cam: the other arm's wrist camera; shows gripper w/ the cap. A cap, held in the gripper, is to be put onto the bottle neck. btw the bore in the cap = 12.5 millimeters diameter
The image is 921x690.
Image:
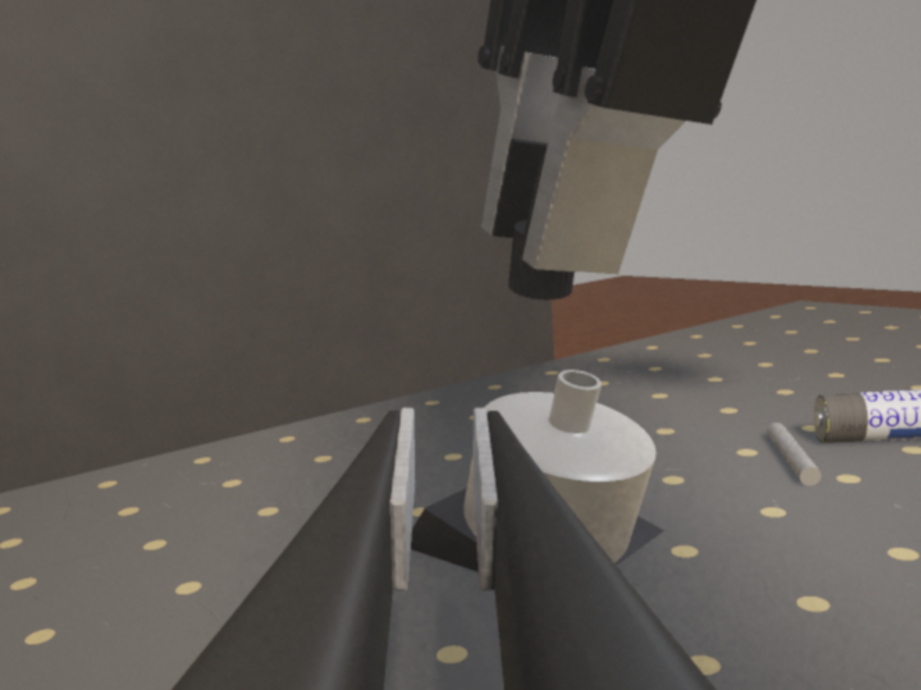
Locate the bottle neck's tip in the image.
[579, 379]
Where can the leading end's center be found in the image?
[540, 288]
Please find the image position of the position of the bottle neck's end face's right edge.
[601, 383]
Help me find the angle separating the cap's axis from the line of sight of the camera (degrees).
69°
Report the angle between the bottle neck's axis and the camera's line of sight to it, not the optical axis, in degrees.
67°
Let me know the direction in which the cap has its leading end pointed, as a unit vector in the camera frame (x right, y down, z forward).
[-0.05, 0.85, 0.53]
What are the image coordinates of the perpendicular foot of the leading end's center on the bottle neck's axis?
[597, 307]
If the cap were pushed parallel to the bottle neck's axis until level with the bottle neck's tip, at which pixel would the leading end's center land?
[525, 358]
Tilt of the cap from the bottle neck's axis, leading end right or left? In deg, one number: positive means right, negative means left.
4
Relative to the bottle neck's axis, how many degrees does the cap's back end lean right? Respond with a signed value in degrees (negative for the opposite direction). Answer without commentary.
-4
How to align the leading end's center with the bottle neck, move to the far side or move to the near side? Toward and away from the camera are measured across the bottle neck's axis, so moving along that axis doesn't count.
near side
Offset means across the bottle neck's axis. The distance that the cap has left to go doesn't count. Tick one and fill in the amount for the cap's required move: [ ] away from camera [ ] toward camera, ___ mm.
Toward camera, 6.9 mm
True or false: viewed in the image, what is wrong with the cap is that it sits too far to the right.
False
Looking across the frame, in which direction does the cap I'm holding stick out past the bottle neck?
To the left.
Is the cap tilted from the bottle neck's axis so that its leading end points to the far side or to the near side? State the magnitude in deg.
far side, 4°
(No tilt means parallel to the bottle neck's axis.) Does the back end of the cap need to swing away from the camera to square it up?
Yes
